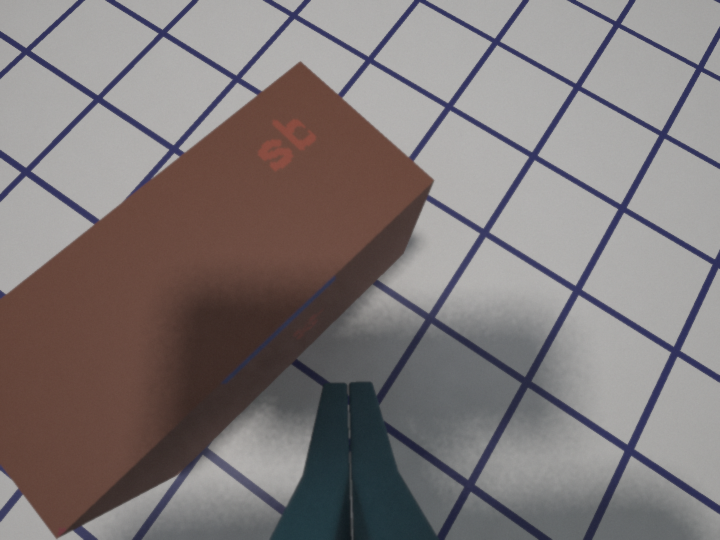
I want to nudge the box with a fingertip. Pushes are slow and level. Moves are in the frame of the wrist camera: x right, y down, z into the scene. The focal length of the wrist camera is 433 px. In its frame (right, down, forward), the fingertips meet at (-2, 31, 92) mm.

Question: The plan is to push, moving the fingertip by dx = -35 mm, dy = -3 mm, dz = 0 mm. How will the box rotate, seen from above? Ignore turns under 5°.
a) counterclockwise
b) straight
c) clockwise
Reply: c

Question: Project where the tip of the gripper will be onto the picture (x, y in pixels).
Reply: (182, 401)
